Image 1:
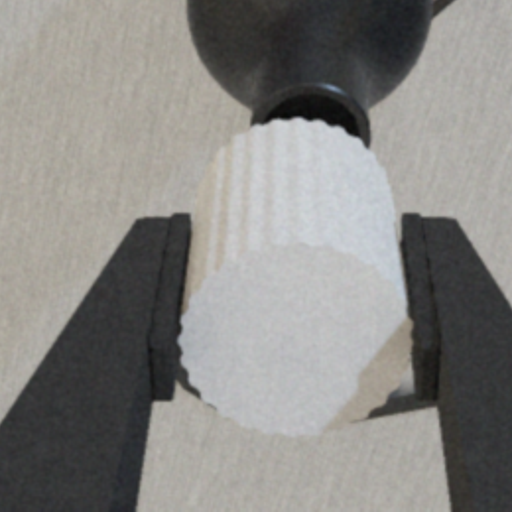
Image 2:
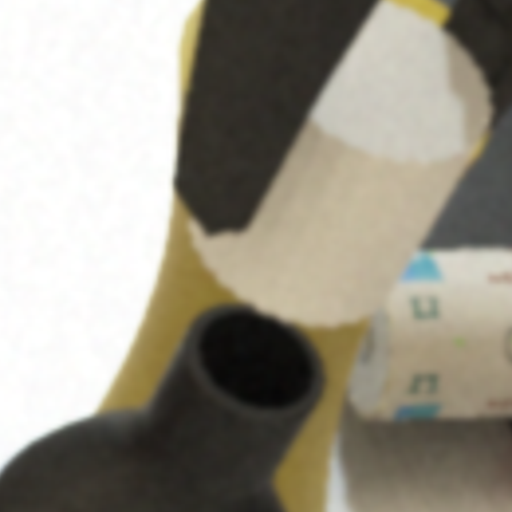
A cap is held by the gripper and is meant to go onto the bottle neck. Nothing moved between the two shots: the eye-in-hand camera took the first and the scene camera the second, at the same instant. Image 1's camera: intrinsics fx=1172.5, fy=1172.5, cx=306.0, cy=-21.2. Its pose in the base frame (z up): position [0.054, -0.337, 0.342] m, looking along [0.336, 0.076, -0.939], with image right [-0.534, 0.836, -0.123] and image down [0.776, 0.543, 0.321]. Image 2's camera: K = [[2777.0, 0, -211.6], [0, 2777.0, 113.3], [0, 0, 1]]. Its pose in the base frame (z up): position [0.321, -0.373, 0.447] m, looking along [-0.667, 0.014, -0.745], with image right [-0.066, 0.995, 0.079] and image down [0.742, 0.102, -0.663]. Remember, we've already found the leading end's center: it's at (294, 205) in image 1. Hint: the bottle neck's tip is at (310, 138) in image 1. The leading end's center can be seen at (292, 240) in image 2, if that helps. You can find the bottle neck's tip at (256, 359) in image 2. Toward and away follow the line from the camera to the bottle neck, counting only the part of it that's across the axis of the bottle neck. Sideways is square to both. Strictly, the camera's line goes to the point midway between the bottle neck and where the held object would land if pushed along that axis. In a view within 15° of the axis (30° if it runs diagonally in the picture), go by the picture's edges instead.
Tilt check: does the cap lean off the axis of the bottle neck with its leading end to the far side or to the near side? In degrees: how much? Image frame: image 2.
1.8° to the near side
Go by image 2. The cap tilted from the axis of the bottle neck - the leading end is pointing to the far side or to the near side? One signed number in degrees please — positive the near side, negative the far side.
1.8
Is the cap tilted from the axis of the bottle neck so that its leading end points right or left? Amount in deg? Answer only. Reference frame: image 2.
1.0° right
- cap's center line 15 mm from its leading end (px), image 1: (295, 277)
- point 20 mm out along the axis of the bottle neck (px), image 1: (310, 220)
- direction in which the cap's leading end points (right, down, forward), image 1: [-0.02, -0.35, 0.94]
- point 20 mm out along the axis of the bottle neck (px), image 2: (317, 252)
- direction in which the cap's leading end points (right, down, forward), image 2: [-0.22, 0.68, 0.70]
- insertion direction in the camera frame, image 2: [-0.21, 0.65, 0.73]
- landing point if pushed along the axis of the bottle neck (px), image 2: (231, 349)
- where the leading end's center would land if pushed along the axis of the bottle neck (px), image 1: (295, 124)
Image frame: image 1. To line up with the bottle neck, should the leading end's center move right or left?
right
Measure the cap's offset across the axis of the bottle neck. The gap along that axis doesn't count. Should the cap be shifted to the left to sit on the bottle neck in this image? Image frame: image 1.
No
